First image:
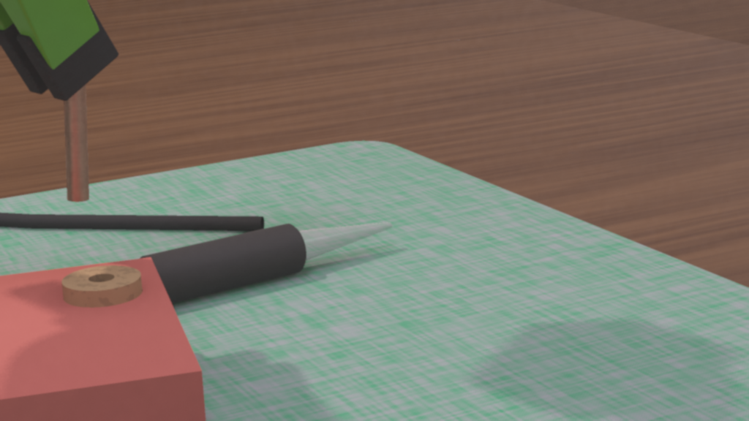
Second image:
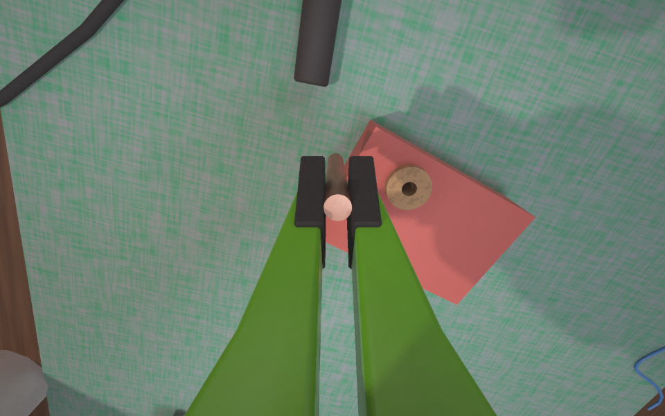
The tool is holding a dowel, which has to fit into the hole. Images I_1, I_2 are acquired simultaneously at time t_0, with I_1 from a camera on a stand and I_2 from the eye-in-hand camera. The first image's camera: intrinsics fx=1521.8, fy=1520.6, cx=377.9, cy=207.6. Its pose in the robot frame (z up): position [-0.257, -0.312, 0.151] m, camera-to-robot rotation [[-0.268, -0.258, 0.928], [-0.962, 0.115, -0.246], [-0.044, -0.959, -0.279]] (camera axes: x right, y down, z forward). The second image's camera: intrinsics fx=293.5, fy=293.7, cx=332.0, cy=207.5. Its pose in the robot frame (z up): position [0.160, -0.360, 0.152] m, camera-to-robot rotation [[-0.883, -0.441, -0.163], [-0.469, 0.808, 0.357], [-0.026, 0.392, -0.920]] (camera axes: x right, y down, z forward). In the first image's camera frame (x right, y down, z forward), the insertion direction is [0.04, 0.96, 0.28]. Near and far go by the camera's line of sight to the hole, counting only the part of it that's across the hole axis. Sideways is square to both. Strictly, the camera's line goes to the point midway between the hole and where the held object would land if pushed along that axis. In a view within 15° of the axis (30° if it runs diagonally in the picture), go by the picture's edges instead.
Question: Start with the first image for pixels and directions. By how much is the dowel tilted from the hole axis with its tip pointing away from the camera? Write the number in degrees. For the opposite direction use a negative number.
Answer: -1
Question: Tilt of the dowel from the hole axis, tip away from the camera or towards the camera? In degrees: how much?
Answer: 1 degree towards
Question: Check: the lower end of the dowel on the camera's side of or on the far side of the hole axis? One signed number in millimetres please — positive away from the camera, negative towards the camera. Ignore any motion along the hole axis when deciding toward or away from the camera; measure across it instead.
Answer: 35
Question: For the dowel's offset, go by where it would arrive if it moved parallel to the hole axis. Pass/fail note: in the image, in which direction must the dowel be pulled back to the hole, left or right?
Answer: Right
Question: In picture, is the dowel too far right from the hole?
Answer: No
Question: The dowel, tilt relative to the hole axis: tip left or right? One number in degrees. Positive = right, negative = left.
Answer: -4
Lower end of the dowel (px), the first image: (78, 199)
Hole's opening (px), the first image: (101, 277)
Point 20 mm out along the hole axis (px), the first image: (93, 201)
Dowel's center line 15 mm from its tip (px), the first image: (76, 145)
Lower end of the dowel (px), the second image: (335, 161)
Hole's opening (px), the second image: (409, 189)
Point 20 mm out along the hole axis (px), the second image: (420, 207)
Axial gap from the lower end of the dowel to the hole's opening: 12 mm
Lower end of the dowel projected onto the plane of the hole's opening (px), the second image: (335, 154)
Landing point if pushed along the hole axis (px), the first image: (82, 239)
